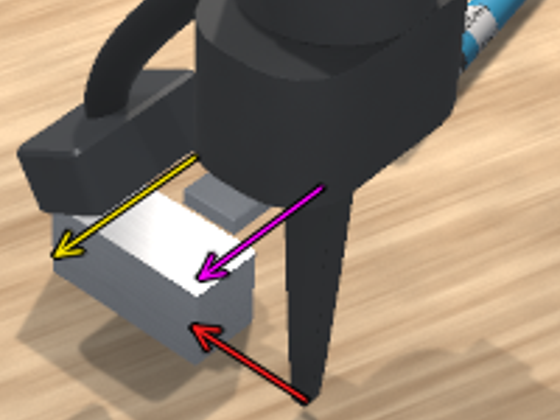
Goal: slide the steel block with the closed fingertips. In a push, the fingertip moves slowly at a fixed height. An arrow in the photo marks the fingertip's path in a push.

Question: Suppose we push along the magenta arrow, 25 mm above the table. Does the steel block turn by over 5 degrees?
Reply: Yes.
